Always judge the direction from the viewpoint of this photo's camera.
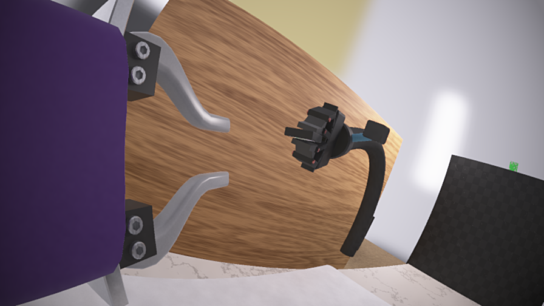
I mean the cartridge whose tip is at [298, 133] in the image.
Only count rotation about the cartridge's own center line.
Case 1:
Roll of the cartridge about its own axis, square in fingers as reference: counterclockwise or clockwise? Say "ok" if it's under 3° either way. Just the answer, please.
counterclockwise

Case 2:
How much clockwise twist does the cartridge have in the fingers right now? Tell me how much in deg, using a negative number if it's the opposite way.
-11.6
